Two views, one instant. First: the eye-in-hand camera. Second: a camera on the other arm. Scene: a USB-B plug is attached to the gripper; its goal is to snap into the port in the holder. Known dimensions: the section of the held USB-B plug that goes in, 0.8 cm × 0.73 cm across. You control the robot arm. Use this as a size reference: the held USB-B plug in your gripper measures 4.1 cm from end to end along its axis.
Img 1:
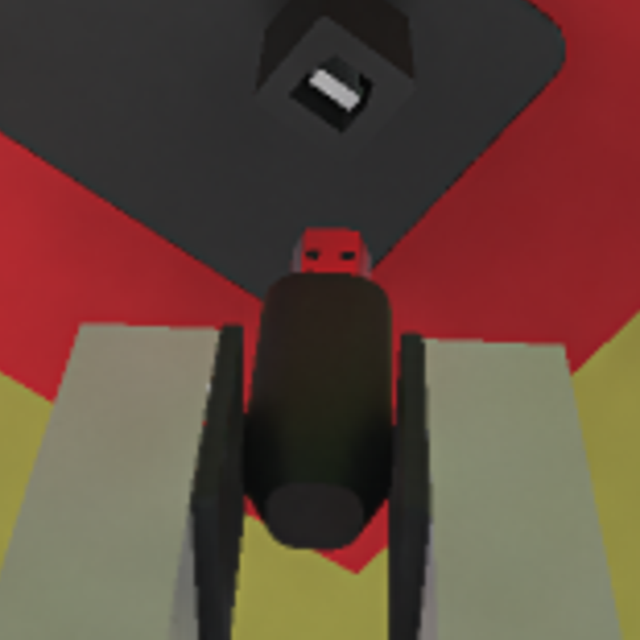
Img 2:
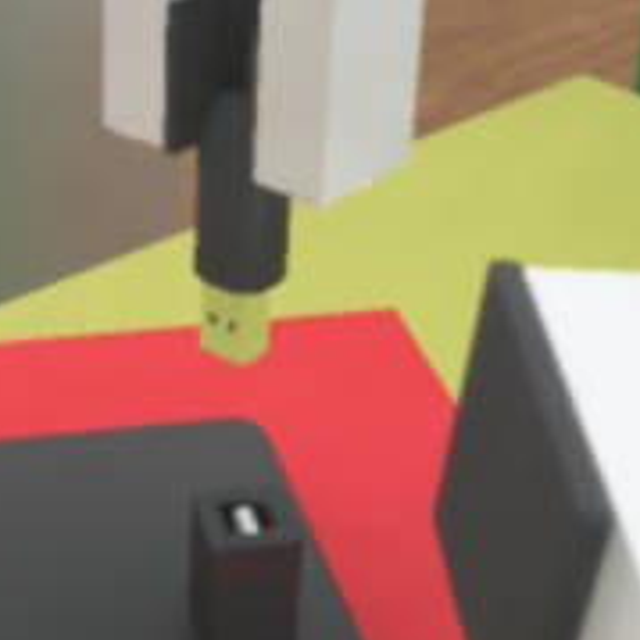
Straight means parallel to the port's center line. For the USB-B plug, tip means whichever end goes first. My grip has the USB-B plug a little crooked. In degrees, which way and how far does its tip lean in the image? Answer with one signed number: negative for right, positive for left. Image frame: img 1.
-2°
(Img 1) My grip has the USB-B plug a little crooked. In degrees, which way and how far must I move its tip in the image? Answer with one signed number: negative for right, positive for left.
2°
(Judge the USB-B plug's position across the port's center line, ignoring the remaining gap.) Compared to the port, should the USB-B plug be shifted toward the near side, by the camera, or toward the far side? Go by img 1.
Toward the near side, 4.7 mm.
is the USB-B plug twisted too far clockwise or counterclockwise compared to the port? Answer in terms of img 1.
counterclockwise
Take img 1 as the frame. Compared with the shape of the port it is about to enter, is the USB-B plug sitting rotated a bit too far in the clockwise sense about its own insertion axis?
No
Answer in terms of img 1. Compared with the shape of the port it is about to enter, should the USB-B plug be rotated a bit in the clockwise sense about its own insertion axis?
Yes
